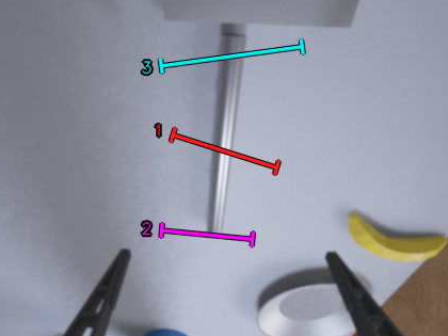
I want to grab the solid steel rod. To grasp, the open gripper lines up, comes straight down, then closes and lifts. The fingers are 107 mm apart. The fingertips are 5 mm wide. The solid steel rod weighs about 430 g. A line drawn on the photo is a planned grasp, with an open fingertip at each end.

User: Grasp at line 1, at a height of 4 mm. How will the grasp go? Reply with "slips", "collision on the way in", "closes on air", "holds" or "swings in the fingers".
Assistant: holds
